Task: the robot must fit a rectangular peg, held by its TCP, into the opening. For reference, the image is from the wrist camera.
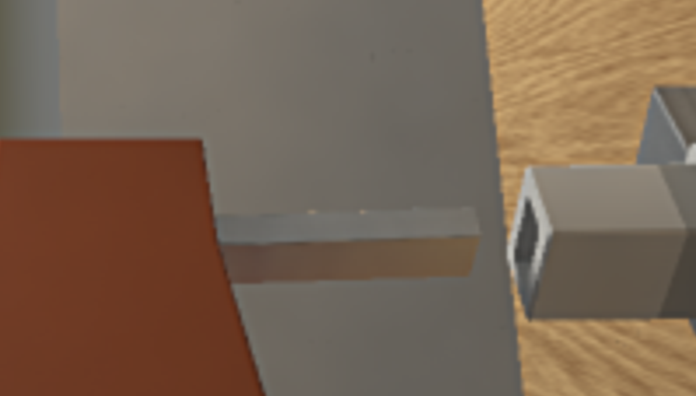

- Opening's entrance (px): (525, 244)
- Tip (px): (471, 242)
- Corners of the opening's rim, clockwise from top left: (527, 192), (540, 230), (524, 294), (512, 256)
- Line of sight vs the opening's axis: 74°
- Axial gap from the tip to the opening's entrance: 5 mm
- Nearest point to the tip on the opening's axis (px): (480, 244)
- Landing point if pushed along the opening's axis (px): (516, 241)
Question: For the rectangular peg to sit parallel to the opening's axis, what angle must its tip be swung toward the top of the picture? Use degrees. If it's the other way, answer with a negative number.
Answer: -1
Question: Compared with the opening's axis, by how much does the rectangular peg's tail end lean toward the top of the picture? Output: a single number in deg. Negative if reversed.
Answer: -1
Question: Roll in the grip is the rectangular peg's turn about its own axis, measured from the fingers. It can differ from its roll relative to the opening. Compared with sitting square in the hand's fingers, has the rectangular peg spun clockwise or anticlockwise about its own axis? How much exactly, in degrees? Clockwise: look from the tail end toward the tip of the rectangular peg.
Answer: Clockwise, 25°
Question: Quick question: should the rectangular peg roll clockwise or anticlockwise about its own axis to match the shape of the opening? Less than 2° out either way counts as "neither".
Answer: Anticlockwise
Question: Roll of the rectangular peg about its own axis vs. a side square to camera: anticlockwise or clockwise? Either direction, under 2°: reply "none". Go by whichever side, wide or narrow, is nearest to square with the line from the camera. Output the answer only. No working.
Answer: Anticlockwise
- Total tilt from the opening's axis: 2°
